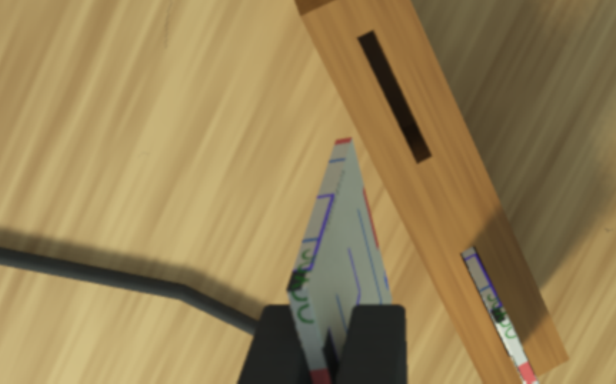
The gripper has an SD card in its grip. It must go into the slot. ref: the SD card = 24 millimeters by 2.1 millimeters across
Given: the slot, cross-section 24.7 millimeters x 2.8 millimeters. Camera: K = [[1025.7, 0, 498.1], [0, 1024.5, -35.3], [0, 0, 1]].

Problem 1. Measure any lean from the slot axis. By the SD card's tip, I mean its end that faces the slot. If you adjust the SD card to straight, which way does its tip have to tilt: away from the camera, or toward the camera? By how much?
Toward the camera, 6.6 degrees

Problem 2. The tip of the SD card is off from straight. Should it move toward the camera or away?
toward

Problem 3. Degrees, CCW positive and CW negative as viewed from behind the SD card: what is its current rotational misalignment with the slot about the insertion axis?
-10.7°

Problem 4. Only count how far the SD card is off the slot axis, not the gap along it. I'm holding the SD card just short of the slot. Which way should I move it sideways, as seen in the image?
Right.

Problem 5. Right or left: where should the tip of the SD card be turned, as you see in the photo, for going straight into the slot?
left

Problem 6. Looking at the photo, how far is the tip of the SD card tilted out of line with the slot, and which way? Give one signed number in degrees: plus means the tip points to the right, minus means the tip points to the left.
16.2°

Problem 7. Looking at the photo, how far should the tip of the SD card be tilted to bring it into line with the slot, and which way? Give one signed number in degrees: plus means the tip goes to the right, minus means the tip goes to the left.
-16.2°
